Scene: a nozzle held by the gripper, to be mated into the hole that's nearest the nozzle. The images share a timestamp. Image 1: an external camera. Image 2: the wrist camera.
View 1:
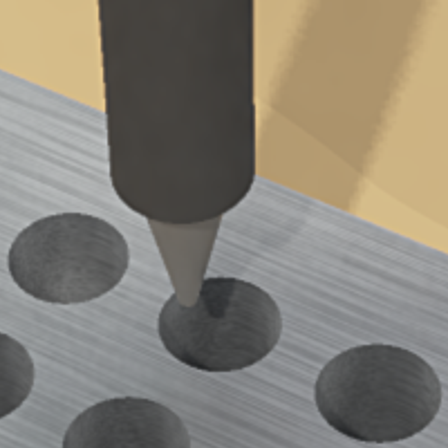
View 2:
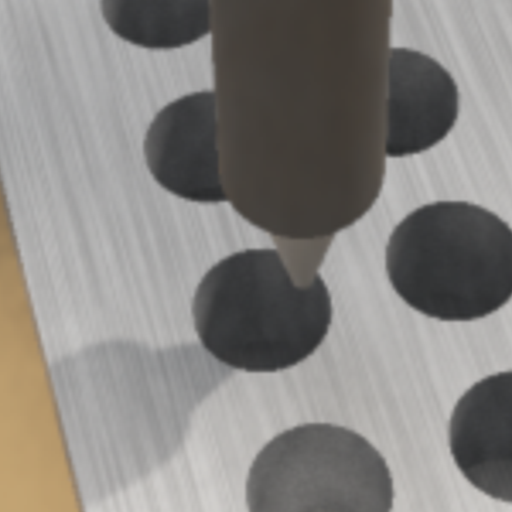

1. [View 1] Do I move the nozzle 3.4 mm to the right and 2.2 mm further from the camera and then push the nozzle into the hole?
Yes. It's already straight, so go ahead.
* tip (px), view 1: [187, 299]
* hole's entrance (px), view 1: [219, 323]
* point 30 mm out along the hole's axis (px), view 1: [215, 127]
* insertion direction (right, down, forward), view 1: [0.04, 0.57, 0.82]
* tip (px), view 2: [302, 279]
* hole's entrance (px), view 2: [261, 309]
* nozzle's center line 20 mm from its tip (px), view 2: [302, 164]
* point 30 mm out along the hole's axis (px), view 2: [255, 137]
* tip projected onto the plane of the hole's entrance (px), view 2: [303, 314]
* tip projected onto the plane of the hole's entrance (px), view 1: [189, 340]
